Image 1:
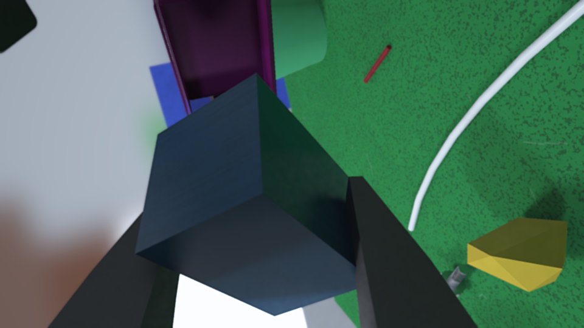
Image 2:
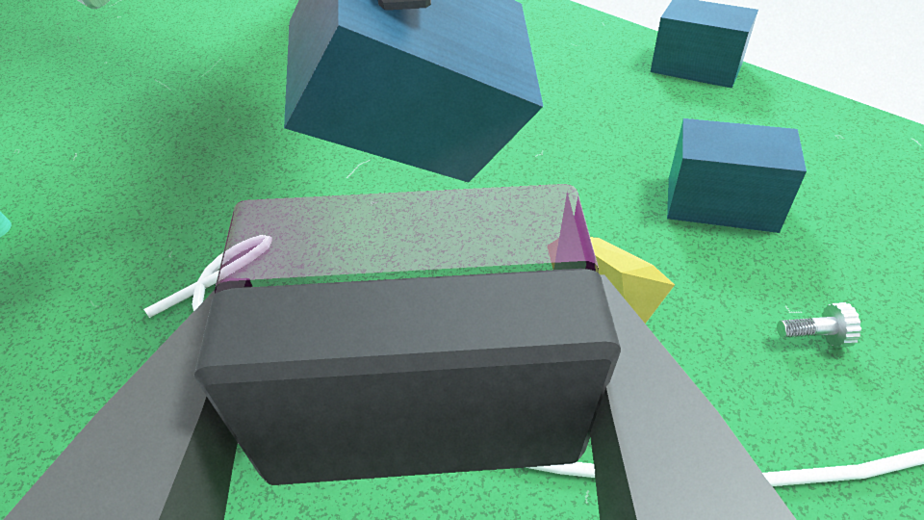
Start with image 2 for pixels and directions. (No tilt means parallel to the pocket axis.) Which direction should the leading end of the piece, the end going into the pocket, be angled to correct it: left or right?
left
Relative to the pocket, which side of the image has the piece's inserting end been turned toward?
Right
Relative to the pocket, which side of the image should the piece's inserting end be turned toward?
Left
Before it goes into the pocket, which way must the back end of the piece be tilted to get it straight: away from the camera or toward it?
The back end must be tilted 12° away from the camera.
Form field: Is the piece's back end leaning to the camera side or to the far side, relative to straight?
The back end leans 12° to the camera side.
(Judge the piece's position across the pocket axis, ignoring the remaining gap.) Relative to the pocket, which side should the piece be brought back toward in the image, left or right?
Left
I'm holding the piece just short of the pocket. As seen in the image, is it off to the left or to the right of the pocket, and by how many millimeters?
To the right, 1.1 mm
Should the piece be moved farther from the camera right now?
No
